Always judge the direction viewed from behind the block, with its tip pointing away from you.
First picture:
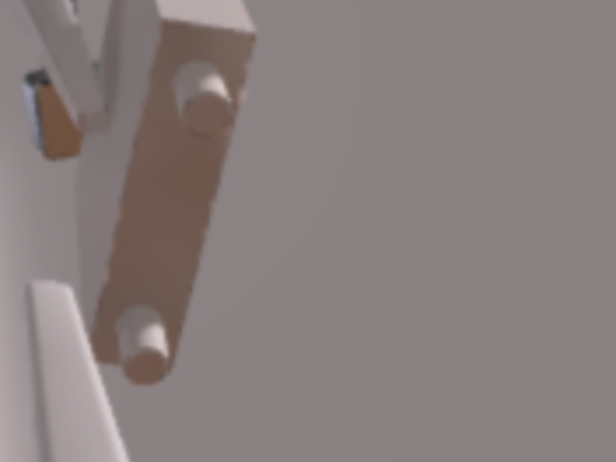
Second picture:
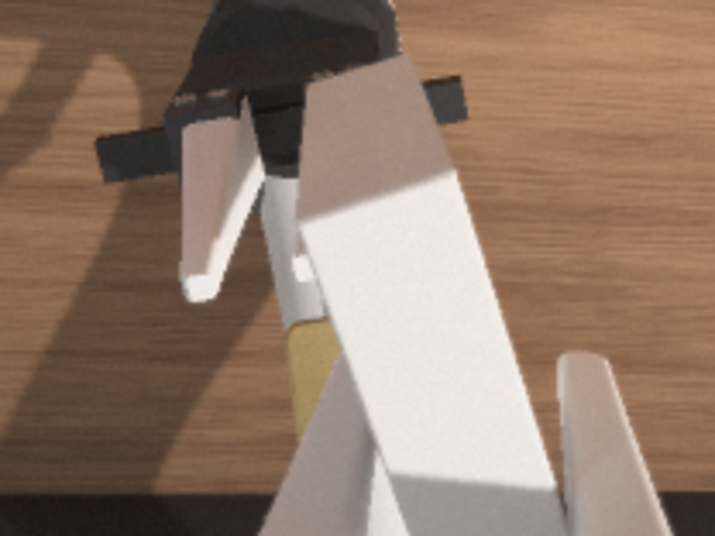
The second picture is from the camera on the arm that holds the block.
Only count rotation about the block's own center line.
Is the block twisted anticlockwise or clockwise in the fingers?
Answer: anticlockwise
